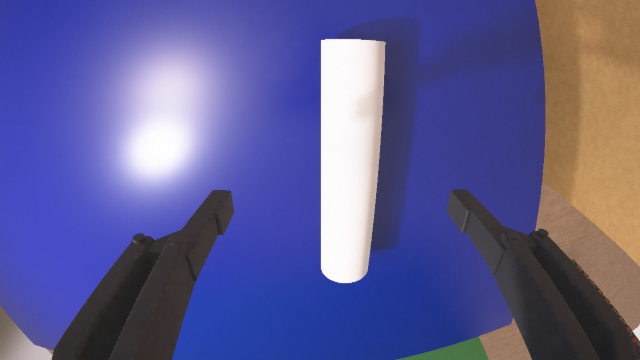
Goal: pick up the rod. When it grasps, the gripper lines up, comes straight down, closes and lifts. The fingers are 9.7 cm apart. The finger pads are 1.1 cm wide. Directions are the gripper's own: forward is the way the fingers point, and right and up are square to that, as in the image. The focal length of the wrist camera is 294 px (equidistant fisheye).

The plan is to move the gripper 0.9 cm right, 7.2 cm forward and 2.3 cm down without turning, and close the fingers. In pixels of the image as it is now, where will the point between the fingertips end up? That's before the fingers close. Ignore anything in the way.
[348, 179]

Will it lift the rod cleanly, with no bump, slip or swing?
No.

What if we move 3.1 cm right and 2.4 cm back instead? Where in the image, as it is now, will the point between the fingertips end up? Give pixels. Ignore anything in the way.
[428, 232]

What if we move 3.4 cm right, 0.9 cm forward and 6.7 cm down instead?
[394, 291]

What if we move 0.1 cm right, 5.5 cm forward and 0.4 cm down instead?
[338, 163]

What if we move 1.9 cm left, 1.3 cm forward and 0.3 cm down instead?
[301, 193]
